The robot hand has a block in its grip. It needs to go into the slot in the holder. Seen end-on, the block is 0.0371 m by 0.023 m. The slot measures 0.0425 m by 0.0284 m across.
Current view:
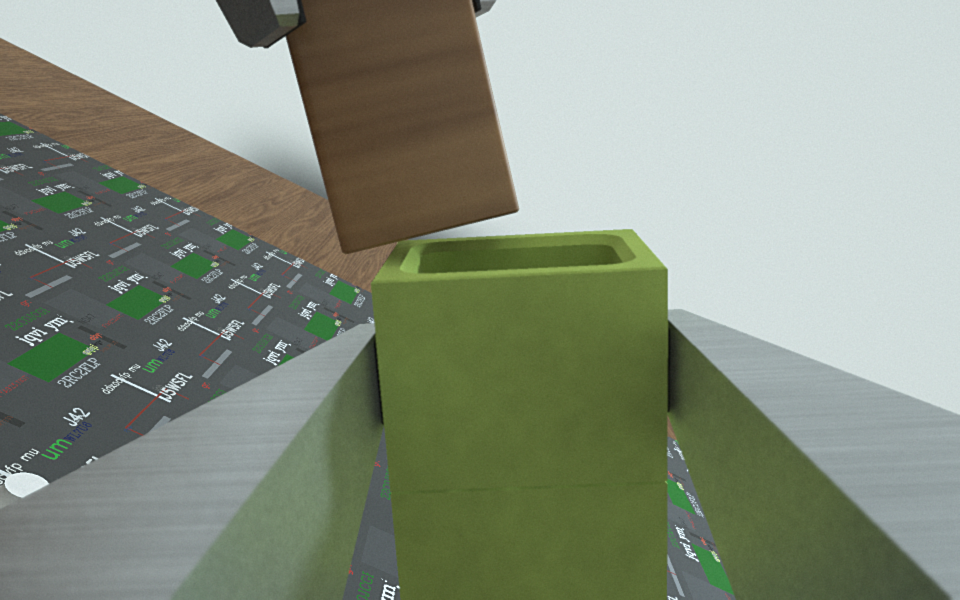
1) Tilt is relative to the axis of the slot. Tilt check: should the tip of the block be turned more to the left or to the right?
left
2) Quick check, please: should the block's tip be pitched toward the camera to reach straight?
No
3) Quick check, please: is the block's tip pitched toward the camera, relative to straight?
Yes
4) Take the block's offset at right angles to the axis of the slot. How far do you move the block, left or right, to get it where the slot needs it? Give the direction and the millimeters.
18 mm right
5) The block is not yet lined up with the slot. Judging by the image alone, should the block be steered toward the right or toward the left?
Toward the right
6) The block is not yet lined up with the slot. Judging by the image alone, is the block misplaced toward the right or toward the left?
Toward the left
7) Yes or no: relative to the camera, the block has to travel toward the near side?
Yes
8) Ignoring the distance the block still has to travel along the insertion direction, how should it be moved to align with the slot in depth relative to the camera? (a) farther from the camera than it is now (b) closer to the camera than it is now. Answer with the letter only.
b
